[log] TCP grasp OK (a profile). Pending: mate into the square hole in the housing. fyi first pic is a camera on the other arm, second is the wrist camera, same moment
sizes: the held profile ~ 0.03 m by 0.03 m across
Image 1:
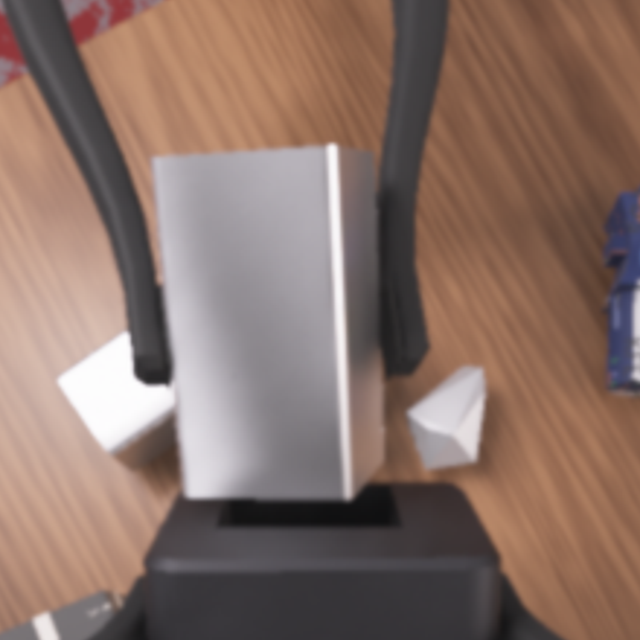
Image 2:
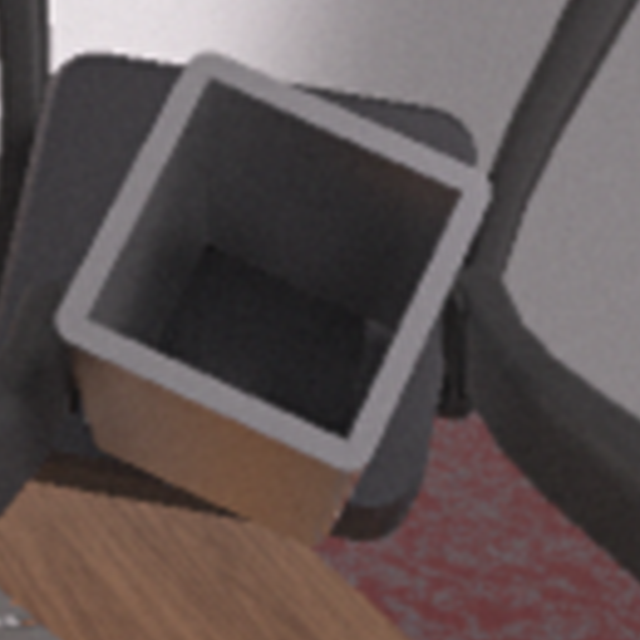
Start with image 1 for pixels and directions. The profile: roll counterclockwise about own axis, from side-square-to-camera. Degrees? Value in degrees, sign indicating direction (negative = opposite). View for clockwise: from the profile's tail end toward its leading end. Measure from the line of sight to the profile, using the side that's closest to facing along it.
-16.8
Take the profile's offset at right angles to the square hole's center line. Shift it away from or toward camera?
Toward
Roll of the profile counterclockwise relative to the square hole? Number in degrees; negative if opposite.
-14.7
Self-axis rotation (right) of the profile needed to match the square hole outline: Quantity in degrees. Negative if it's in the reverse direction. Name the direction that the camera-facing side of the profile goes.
14.7
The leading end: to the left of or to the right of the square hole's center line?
left
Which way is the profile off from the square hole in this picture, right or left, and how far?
Left, 3.7 mm
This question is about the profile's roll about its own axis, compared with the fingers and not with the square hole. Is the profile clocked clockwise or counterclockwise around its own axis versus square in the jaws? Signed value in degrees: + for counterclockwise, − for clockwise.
-27.2
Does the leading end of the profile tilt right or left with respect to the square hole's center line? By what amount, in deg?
right, 2.7°
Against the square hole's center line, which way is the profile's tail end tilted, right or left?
left
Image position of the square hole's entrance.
(309, 504)
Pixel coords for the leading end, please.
(288, 476)
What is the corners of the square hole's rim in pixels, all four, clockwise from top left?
(229, 485), (390, 484), (403, 527), (215, 528)
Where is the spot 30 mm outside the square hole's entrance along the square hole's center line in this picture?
(308, 329)
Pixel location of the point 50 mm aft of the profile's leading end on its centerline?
(269, 178)
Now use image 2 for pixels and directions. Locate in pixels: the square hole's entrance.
(235, 334)
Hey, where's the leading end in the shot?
(257, 382)
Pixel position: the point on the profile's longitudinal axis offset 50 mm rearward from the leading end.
(275, 265)
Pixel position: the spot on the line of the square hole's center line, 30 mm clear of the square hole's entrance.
(227, 268)
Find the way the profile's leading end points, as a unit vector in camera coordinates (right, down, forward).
[-0.04, 0.26, 0.97]
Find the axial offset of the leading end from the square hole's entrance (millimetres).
3.7 mm
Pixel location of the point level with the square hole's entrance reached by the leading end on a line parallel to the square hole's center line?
(257, 388)
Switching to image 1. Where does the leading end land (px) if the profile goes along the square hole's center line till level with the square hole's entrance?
(288, 496)
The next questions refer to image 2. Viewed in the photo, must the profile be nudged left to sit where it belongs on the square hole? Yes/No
Yes
